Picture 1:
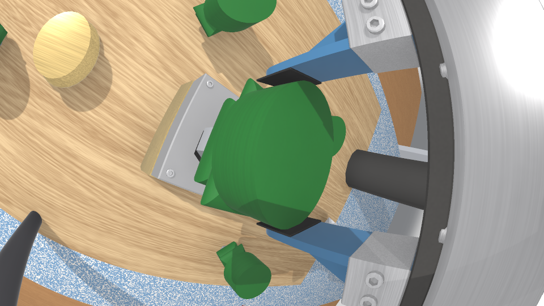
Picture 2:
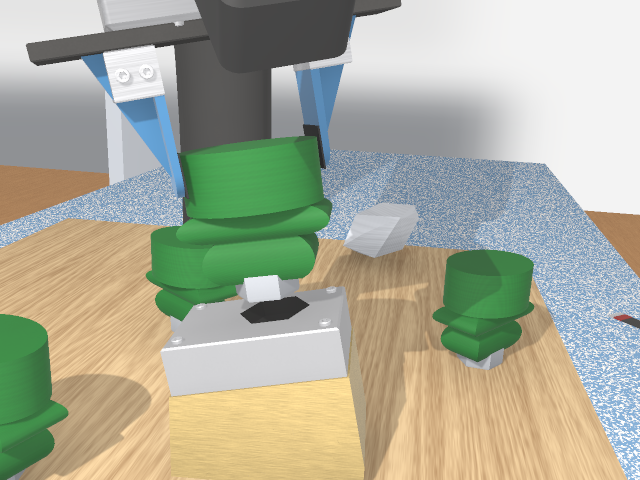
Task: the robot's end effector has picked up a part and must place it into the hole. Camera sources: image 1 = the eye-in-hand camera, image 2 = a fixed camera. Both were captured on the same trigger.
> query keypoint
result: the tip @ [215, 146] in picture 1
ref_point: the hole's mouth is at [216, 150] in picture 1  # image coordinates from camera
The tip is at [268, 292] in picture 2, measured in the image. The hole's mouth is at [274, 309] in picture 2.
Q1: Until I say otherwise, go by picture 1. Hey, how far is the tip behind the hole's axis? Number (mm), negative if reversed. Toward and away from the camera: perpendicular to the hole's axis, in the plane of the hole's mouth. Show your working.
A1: Picture 1: tip at [215, 146], hole at [216, 150]
Picture 2: tip at [268, 292], hole at [274, 309]
Let g be the gap along the axis, d the offset away from picture 1's camera, and s the offset downward in picture 1
s ≈ -2.4 mm
In picture 1 it looks -0.1 mm out along the axis: 0.49 g + 0.87 d + 0.02 s = -0.1
In picture 2 it looks 7.1 mm out along the axis: 0.94 g + 0.33 d + 0.07 s = 7.1
Solving: g = 9.7 mm, d = -5.5 mm
Answer: -5.5
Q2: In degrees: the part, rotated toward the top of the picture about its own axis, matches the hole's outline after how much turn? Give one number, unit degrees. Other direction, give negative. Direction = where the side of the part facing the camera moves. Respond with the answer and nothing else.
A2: 2
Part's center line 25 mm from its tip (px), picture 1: [242, 148]
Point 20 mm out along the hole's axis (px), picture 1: [234, 151]
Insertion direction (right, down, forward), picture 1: [-0.71, 0.00, 0.71]
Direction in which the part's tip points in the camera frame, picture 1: [-0.72, -0.05, 0.69]
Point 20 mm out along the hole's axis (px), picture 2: [265, 263]
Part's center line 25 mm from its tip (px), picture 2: [259, 232]
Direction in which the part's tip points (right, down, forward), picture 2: [0.12, 0.97, 0.23]
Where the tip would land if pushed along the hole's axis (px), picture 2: [272, 314]
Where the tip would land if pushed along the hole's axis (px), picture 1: [208, 147]
